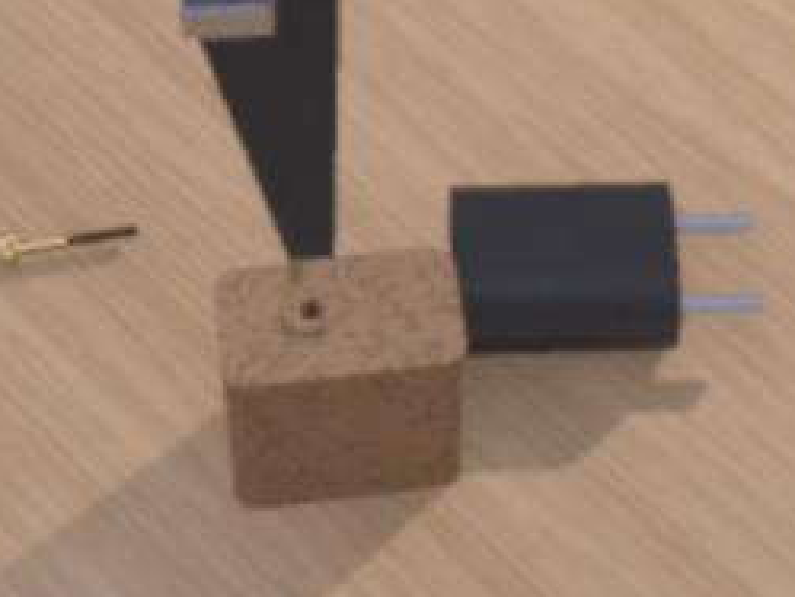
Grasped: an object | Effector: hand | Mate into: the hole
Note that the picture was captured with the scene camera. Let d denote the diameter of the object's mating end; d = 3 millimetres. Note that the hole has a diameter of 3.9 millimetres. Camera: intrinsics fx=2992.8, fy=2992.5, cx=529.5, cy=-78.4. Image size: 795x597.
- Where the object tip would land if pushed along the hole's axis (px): (297, 310)
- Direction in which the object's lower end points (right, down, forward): [-0.10, 0.52, 0.85]
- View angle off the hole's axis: 31 degrees
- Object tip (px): (295, 279)
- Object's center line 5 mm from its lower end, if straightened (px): (294, 264)
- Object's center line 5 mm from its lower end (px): (296, 267)

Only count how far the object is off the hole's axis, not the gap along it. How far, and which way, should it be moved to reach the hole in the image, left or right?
2.5 mm right

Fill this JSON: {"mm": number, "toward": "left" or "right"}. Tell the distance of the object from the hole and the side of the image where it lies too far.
{"mm": 2.5, "toward": "left"}
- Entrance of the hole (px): (311, 309)
